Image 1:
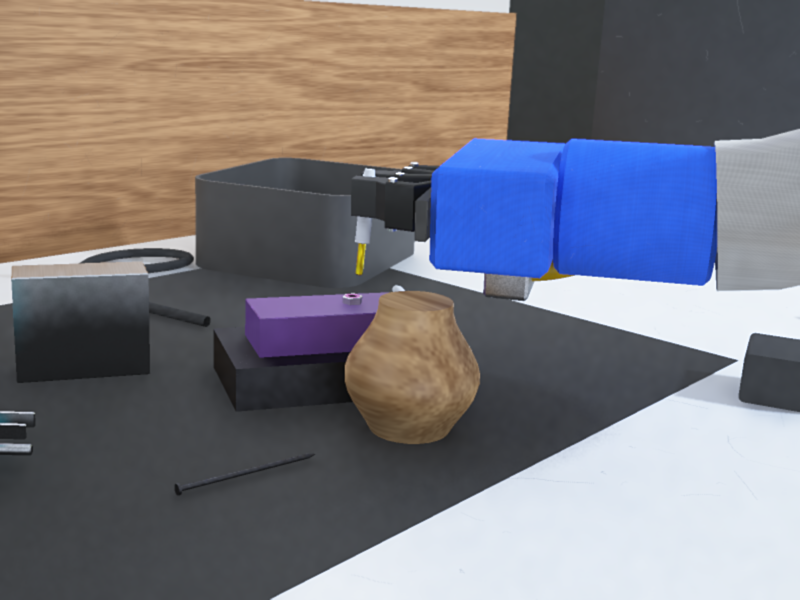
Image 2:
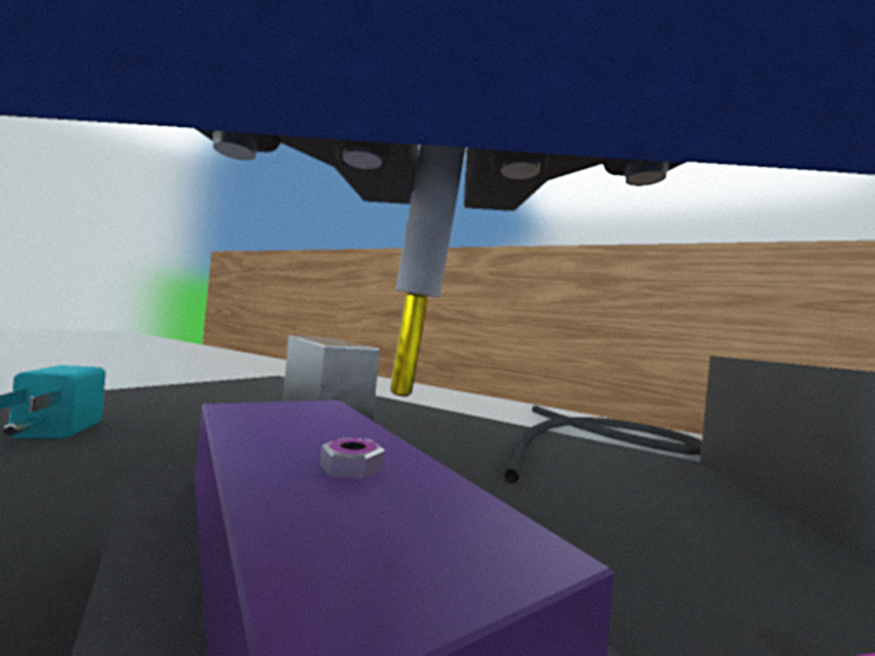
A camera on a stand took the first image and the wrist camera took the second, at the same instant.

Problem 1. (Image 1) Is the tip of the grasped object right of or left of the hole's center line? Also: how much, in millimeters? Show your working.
Tip at (358, 274), hole at (352, 295)
Gap along the axis ≈ 10.1 mm
Pushed straight in, it lands at (358, 292)
Its miss has a component of 5.6 px right
Scale that way ≈ 1.84 px/mm
Offset = 5.6 / 1.84 = 3.0 mm
Final answer: Right, 3.0 mm
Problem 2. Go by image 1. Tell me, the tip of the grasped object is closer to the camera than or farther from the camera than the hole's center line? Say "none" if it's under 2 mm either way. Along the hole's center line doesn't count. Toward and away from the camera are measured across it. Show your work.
Image 1: tip at (358, 274), hole at (352, 295)
Image 2: tip at (400, 394), hole at (353, 446)
Let g be the gap along the axis, d the offset away from image 1's camera, and s the offset to the right in image 1
s ≈ 3.0 mm
In image 1 it looks 11.6 mm out along the axis: 0.96 g + 0.27 d = 11.6
In image 2 it looks 7.2 mm across the axis (right is positive): 1.0 d + 0.1 s = 7.2
Solving: g = 10.1 mm, d = 6.9 mm
Final answer: Farther
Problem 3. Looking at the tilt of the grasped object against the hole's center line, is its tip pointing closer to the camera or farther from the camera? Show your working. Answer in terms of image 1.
If it were straight, the grasped object would be seen about 76° from end-on
It's seen about 79° from end-on
Its tail end leans 79 - 76 = 3° farther from the camera, so its tip points closer to the camera
Final answer: Closer
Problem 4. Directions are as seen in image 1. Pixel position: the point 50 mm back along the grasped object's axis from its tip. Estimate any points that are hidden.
(368, 183)
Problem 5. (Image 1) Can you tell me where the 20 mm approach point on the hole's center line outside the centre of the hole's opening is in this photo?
(353, 259)
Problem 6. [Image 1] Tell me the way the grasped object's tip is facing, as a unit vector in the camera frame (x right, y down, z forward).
[-0.11, 0.97, 0.21]
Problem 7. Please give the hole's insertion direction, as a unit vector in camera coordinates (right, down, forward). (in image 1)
[-0.05, 0.96, 0.27]
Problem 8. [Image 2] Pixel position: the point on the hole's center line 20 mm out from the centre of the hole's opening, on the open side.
(364, 334)
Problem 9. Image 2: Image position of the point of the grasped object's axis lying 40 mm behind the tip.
(439, 167)
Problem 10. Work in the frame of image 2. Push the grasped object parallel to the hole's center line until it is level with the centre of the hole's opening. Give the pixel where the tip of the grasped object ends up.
(394, 451)
